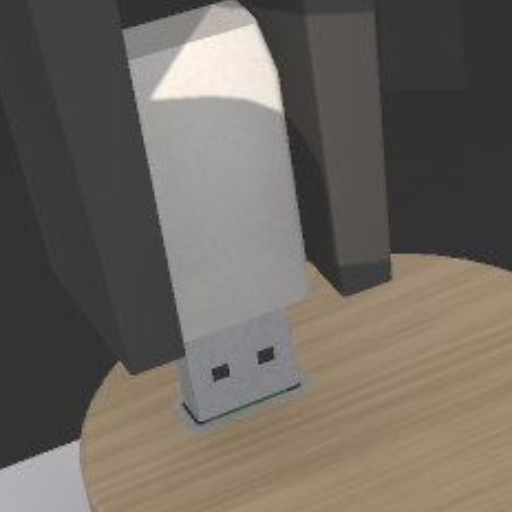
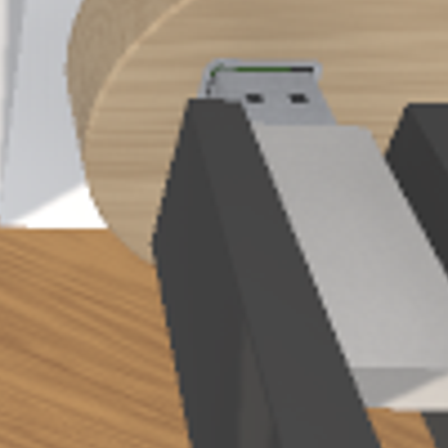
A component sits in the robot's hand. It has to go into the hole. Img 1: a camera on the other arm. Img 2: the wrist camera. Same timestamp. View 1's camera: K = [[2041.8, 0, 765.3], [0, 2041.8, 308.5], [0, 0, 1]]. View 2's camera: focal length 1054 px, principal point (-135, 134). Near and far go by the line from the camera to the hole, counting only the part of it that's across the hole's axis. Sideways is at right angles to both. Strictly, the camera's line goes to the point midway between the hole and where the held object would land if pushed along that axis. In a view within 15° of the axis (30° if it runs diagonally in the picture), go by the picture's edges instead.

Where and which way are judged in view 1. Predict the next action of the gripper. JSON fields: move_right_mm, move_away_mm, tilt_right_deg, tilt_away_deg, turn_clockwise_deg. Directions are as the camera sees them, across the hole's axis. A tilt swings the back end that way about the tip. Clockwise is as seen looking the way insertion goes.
{"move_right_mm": 0.0, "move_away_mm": 0.1, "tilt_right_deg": 0, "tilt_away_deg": 0, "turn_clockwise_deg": 0}
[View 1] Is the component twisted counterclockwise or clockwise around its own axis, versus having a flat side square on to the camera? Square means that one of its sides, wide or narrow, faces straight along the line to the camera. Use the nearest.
counterclockwise
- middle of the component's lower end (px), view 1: (242, 393)
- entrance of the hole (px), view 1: (242, 394)
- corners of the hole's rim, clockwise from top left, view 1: (179, 402), (284, 363), (303, 385), (198, 426)
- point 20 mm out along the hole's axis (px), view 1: (215, 247)
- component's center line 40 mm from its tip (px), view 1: (186, 82)
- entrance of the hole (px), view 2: (259, 82)
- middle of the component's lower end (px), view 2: (259, 84)
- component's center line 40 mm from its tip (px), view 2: (368, 337)
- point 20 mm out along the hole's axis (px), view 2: (306, 192)
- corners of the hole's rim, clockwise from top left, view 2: (213, 65), (315, 67), (304, 99), (204, 97)
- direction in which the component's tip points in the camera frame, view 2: [0.02, -0.64, 0.76]
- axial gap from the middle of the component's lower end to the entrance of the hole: 0 mm
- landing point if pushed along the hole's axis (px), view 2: (258, 83)
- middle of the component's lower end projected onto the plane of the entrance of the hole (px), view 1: (242, 395)
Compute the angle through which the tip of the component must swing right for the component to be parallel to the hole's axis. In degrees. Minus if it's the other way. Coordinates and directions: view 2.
-0.1
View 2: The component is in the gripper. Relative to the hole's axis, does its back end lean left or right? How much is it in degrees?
left, 0.1°
